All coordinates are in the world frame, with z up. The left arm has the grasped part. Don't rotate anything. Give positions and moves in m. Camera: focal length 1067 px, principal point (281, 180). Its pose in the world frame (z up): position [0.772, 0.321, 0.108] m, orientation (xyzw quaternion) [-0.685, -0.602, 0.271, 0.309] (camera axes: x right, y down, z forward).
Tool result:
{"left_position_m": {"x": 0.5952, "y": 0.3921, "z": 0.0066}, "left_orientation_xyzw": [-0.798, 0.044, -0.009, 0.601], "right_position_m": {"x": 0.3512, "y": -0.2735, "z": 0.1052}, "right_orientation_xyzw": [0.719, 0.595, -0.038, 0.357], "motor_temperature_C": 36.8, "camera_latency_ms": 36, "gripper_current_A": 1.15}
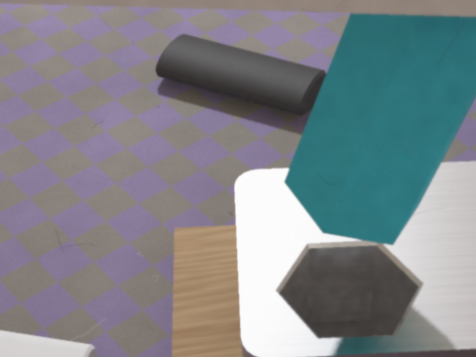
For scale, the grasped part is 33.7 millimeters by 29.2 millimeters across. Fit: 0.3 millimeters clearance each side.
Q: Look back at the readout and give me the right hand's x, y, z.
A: {"x": 0.3512, "y": -0.2735, "z": 0.1052}
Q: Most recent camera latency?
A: 36 ms
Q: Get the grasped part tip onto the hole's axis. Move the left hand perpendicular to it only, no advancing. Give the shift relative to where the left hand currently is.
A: {"x": 0.0074, "y": -0.0008, "z": 0.0000}
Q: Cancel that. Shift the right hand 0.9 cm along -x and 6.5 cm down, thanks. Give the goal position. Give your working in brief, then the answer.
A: Now at {"x": 0.3512, "y": -0.2735, "z": 0.1052}
Move by {"x": -0.0090, "y": 0.0000, "z": -0.0650}
x: 0.3512 - 0.0090 = 0.3422
y: -0.2735 + 0.0000 = -0.2735
z: 0.1052 - 0.0650 = 0.0402
So: {"x": 0.3422, "y": -0.2735, "z": 0.0402}
